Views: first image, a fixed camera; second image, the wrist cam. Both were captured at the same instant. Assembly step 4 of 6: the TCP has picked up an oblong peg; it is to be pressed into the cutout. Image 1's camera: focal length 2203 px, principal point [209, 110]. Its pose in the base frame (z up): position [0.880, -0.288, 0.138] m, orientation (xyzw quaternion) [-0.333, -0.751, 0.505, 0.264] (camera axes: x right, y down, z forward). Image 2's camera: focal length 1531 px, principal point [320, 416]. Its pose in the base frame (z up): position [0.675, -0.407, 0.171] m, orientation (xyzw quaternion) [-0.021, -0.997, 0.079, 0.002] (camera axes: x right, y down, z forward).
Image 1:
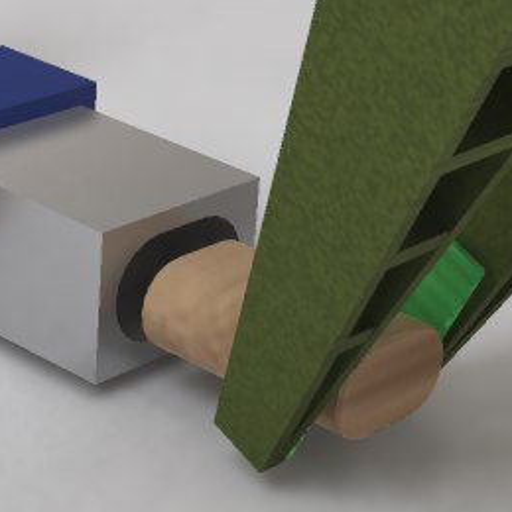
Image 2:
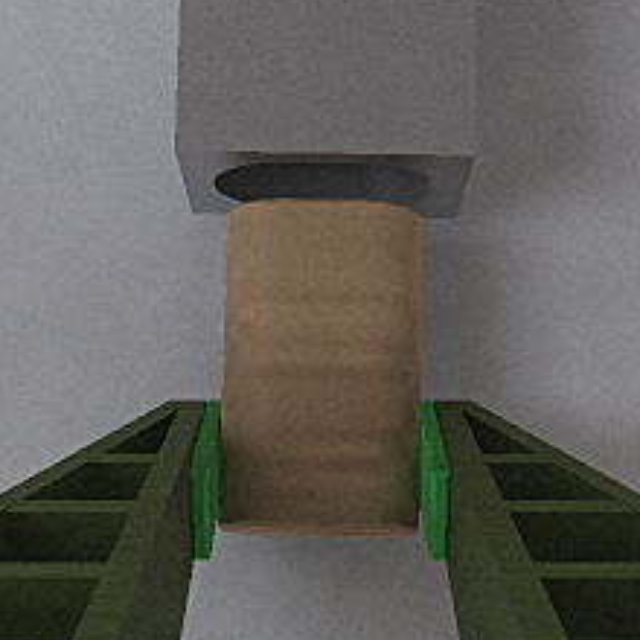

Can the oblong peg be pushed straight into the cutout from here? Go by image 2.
Yes. It's lined up and straight, so guide it straight in.

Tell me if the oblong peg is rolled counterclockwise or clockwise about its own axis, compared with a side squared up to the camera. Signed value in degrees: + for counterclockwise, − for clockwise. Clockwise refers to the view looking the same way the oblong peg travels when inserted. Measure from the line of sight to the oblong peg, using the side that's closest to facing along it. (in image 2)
0
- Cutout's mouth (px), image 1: [179, 278]
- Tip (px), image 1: [194, 291]
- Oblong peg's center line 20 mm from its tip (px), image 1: [308, 343]
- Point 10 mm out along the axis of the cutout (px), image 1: [234, 303]
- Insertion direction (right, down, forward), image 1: [-0.73, -0.28, 0.63]
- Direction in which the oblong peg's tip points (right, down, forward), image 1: [-0.73, -0.28, 0.63]
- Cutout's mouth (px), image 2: [324, 186]
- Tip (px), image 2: [324, 215]
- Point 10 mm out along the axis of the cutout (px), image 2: [323, 278]
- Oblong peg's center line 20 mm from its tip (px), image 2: [321, 400]
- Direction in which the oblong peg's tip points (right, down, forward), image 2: [0.02, -0.99, 0.16]
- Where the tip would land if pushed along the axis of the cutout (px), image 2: [325, 188]
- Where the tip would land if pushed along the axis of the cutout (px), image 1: [179, 284]

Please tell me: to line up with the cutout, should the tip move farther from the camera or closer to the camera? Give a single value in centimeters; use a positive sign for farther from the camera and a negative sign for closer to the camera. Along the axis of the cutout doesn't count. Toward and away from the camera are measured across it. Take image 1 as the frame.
0.0
